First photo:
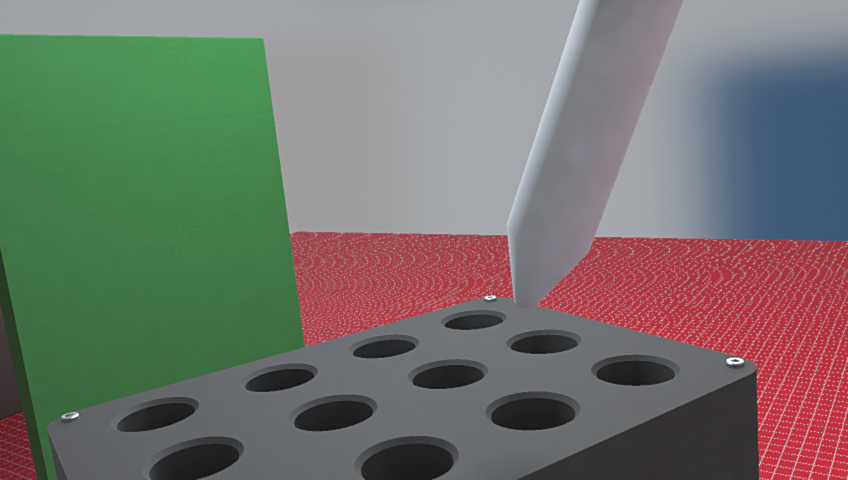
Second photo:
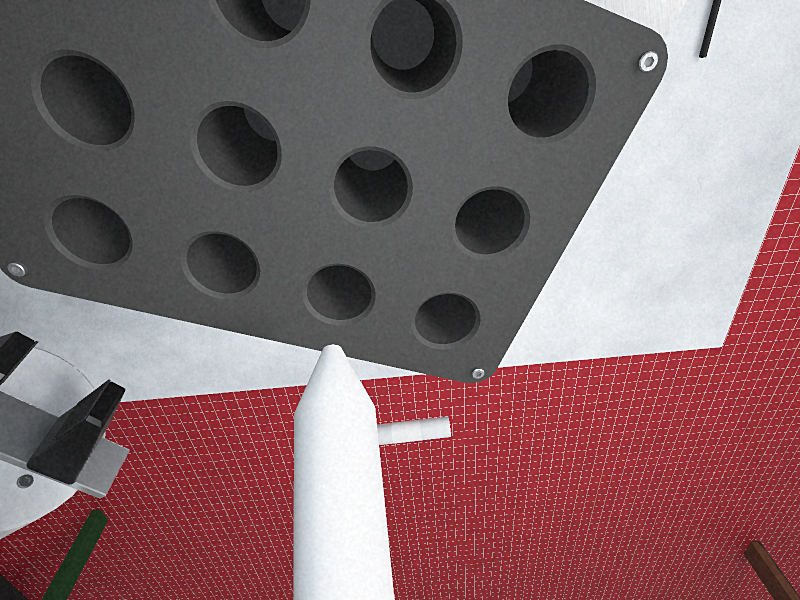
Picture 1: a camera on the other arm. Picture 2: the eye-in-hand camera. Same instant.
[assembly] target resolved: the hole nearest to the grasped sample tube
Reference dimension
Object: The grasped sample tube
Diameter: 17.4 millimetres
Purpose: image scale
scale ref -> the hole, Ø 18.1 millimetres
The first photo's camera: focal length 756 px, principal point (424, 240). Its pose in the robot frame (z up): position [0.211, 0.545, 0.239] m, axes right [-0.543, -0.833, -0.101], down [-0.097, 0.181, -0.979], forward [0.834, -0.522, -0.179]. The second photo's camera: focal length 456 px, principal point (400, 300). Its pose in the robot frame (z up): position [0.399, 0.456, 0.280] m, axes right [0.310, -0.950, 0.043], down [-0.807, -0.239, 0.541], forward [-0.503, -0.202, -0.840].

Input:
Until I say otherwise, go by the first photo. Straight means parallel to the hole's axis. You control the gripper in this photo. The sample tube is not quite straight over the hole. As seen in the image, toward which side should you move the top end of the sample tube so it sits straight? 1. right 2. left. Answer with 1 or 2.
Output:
2
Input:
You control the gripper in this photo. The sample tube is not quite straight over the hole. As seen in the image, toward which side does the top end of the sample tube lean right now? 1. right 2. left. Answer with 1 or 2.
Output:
1
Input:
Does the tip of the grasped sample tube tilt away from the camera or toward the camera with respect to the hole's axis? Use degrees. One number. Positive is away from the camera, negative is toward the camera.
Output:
+8
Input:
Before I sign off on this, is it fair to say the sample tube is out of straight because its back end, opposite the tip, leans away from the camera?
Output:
No
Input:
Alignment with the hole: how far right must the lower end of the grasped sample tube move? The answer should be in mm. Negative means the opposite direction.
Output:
0.0
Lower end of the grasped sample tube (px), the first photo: (524, 304)
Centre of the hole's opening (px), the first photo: (532, 409)
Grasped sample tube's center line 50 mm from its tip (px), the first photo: (605, 71)
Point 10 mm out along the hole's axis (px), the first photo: (528, 365)
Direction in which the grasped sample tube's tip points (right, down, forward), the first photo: [-0.26, 0.90, 0.34]
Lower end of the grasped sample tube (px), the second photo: (332, 349)
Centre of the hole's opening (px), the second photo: (339, 295)
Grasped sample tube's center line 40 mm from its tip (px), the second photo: (341, 537)
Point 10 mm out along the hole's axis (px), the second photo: (336, 316)
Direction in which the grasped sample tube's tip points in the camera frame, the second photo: [-0.13, -0.82, 0.56]
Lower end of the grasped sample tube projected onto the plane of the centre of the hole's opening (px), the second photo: (339, 295)
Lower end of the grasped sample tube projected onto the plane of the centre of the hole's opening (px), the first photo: (532, 409)
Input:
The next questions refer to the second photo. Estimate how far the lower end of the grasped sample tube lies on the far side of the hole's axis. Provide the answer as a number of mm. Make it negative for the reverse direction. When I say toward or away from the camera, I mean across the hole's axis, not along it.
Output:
0.0
